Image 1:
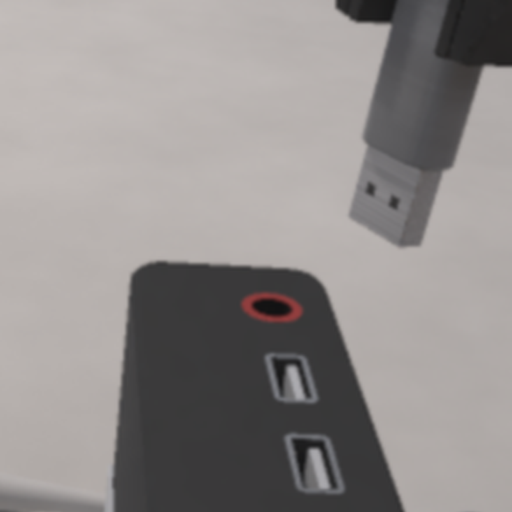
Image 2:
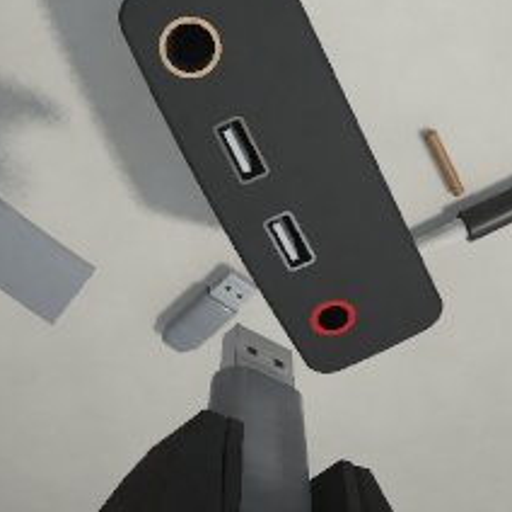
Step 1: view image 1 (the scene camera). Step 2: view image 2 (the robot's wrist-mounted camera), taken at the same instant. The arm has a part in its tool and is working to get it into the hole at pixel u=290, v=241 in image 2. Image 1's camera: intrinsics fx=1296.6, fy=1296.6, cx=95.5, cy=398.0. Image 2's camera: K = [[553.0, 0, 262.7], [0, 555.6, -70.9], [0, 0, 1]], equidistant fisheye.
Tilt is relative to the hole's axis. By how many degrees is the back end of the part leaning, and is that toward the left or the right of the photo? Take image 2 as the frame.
4°, toward the left.

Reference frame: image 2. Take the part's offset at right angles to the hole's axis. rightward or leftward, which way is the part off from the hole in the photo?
leftward

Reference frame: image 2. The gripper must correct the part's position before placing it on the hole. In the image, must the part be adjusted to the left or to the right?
To the right

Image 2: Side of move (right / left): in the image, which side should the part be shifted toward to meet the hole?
Right

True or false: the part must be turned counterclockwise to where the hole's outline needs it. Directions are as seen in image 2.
False

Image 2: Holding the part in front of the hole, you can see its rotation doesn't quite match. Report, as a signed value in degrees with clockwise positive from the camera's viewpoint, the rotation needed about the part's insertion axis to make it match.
+28 degrees

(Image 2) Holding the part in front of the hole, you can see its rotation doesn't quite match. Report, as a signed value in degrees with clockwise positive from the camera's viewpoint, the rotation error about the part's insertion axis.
-28 degrees

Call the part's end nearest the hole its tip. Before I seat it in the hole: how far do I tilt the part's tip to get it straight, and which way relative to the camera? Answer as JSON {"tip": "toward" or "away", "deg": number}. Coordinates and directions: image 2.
{"tip": "away", "deg": 5}

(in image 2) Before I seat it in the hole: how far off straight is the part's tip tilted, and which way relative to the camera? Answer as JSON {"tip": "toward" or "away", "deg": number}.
{"tip": "toward", "deg": 5}

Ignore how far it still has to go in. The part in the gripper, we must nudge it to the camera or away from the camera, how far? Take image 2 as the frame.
To the camera, 8.9 mm.
